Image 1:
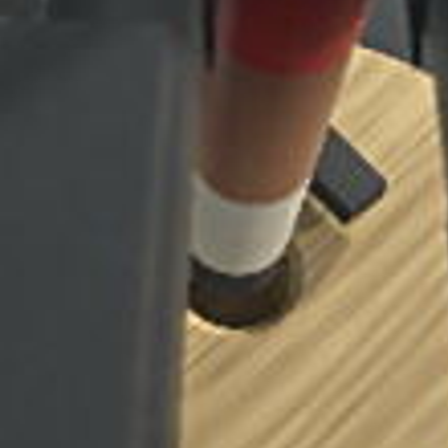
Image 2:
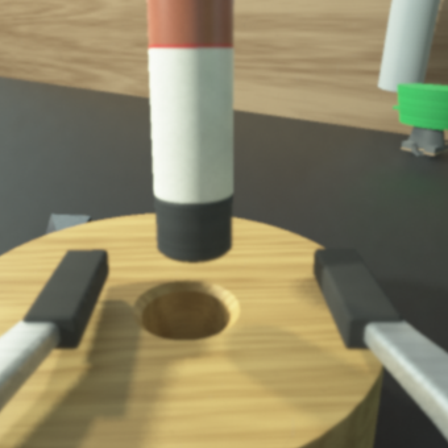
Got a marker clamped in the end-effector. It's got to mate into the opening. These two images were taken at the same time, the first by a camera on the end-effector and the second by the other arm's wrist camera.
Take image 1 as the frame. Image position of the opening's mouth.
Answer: (234, 271)
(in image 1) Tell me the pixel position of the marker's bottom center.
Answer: (229, 251)
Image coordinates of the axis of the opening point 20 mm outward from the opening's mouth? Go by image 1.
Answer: (238, 229)
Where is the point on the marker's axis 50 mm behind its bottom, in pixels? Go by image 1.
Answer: (259, 123)
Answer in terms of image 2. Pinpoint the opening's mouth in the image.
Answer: (186, 307)
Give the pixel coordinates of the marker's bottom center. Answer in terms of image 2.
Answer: (194, 249)
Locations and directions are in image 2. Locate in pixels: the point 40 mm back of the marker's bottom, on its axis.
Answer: (191, 61)
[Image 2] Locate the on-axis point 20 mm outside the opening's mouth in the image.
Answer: (185, 226)
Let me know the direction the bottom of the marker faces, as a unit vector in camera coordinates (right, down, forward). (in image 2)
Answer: [0.01, 0.96, 0.26]
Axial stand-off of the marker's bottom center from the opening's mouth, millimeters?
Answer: 14 mm
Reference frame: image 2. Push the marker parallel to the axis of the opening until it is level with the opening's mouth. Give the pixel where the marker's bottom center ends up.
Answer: (195, 306)
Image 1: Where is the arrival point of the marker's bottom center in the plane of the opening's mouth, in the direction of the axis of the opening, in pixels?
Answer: (226, 279)
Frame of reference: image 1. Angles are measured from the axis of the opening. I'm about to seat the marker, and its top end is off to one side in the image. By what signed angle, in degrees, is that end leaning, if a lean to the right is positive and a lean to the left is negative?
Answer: 2°
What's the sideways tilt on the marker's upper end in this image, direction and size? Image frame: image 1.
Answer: Right, 2°
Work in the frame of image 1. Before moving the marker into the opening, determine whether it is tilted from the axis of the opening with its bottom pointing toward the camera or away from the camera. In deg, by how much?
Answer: away, 2°
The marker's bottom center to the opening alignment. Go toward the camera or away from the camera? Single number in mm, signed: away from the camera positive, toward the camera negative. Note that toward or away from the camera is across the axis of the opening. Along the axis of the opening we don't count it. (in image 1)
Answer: 2
